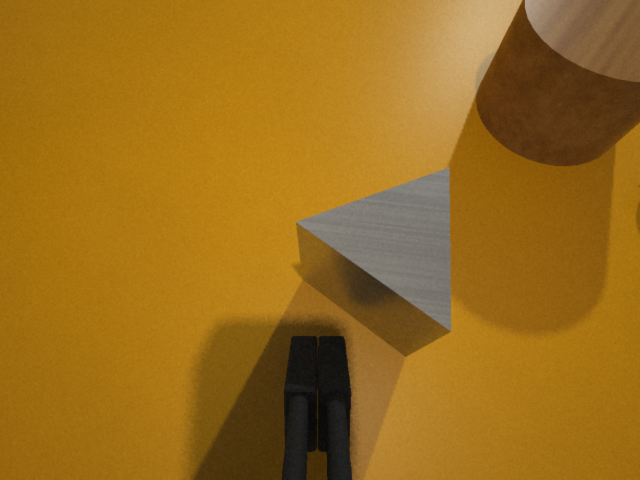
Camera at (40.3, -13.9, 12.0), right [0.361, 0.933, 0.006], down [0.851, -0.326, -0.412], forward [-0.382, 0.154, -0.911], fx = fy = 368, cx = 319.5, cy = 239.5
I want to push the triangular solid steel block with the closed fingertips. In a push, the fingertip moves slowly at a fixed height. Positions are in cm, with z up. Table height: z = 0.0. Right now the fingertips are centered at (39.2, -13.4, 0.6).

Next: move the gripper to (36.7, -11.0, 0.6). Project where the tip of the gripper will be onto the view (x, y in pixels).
(359, 260)

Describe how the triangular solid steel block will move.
It slides, and turns clockwise by about 40° (seen from above).
